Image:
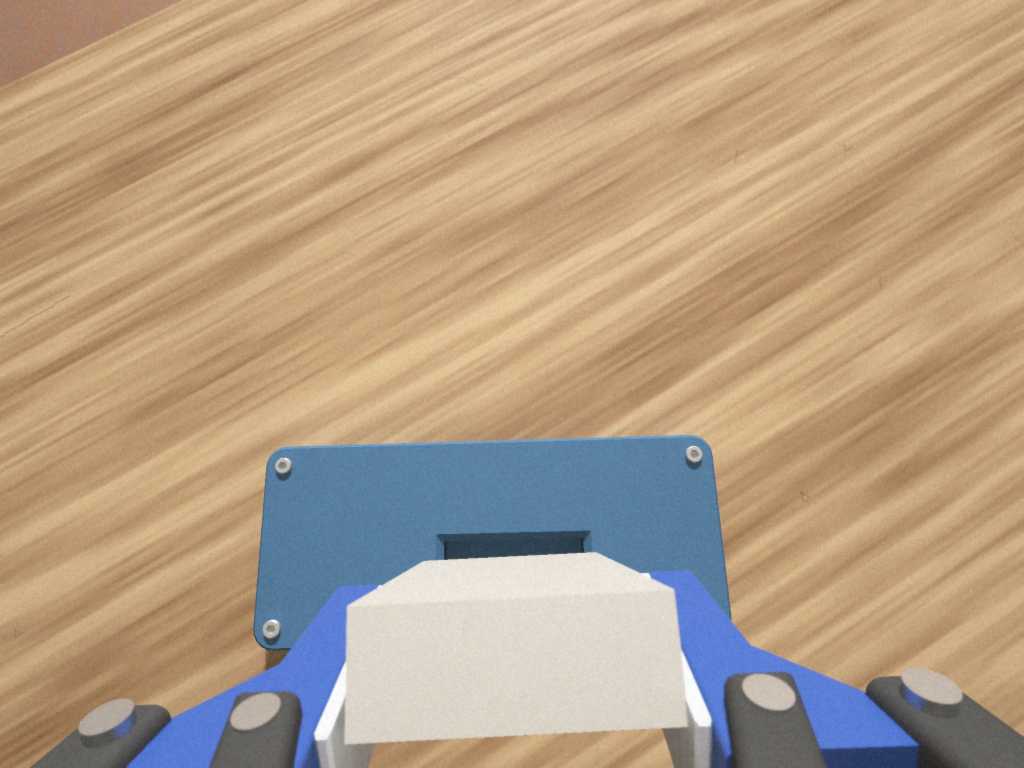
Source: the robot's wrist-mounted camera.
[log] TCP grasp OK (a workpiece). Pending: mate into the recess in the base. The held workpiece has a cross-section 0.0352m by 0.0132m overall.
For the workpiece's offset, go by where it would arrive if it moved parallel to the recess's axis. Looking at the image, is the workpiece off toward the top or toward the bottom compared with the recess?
It's off toward the bottom of the image.

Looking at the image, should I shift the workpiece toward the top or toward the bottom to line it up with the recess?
Shift it toward the top of the image.
